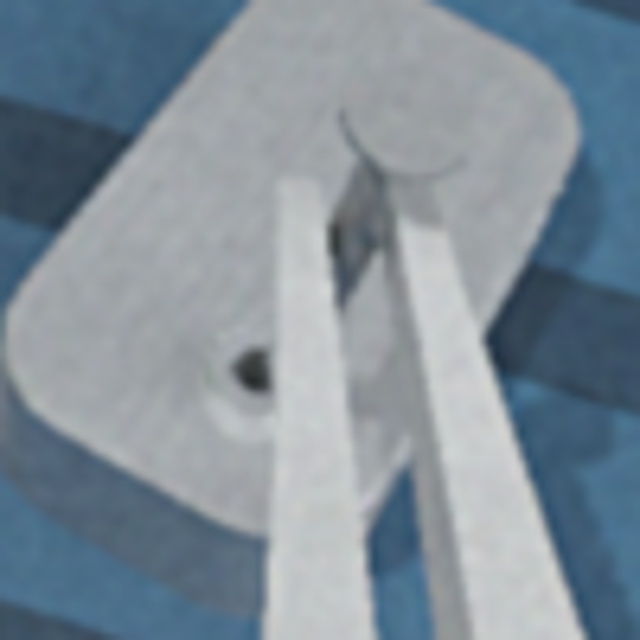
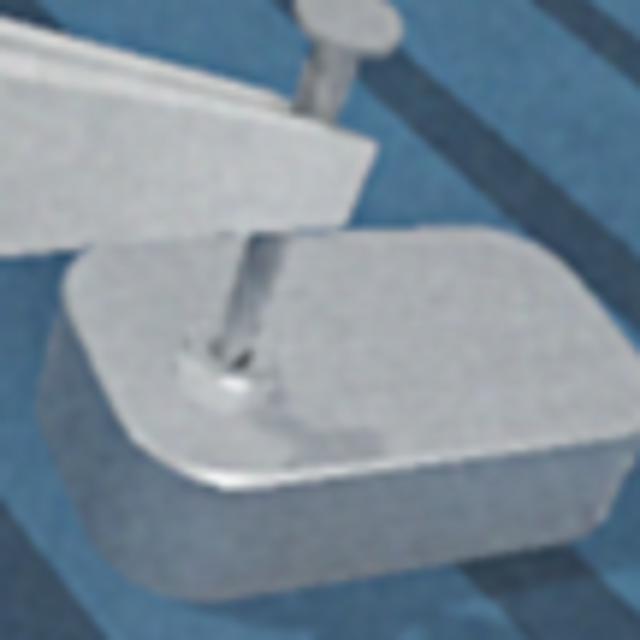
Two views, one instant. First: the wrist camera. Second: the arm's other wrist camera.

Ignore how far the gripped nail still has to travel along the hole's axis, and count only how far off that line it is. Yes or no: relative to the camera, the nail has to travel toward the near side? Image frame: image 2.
No

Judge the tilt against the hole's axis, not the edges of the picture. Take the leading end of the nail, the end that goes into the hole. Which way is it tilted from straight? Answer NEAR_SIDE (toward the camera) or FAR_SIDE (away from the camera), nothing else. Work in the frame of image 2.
FAR_SIDE

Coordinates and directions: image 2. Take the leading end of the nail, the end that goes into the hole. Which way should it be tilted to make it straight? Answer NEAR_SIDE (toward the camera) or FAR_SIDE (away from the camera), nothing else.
NEAR_SIDE

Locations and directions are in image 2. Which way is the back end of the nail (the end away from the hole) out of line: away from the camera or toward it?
Toward it
